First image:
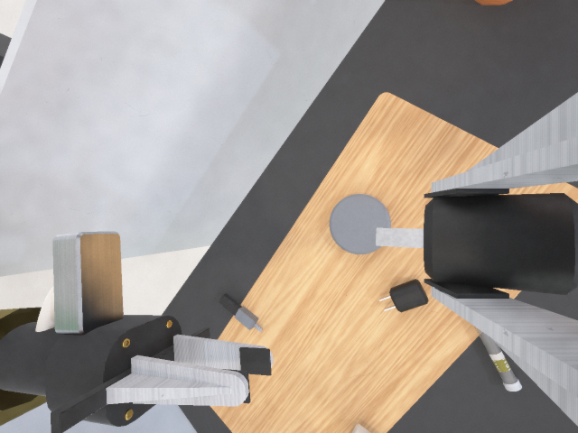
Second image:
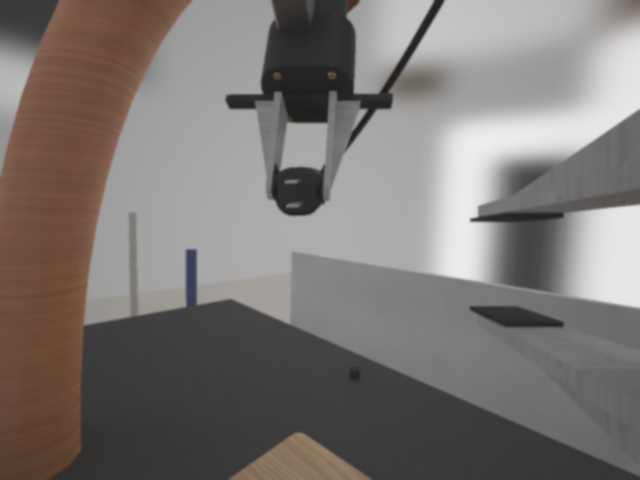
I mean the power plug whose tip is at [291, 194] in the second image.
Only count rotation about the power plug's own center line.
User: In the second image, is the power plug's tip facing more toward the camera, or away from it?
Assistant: toward
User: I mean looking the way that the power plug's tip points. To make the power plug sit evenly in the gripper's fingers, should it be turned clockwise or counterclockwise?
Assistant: counterclockwise
